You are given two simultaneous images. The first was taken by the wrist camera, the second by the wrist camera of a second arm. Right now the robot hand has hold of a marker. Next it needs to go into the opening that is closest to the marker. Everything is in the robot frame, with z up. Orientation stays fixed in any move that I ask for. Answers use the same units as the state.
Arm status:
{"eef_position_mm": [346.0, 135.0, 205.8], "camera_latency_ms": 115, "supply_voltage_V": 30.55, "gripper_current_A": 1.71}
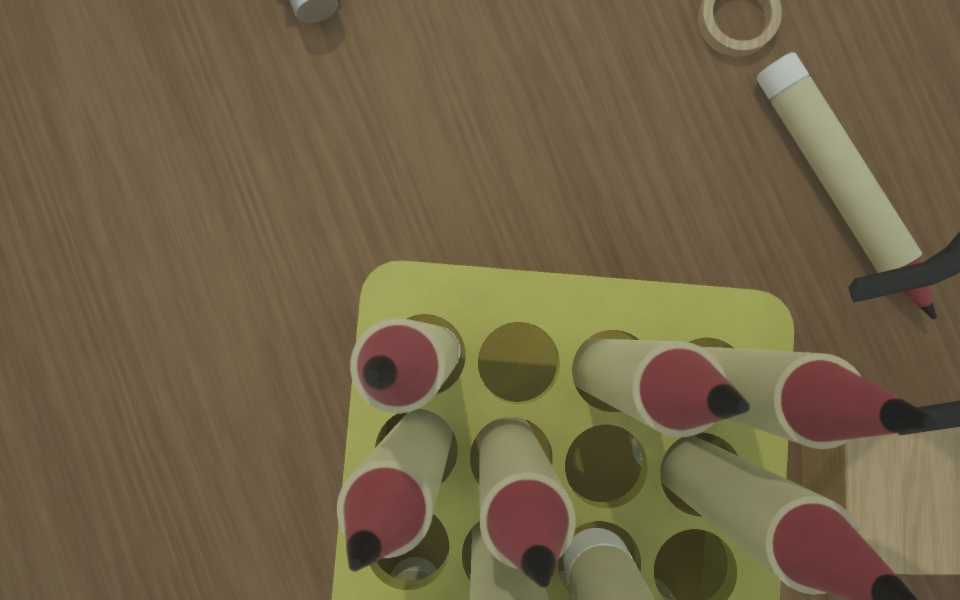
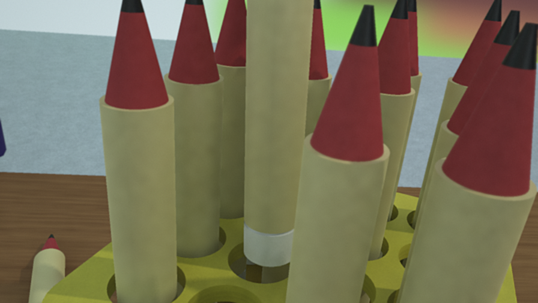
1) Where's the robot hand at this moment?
[346.0, 135.0, 205.8]

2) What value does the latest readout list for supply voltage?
30.55 V
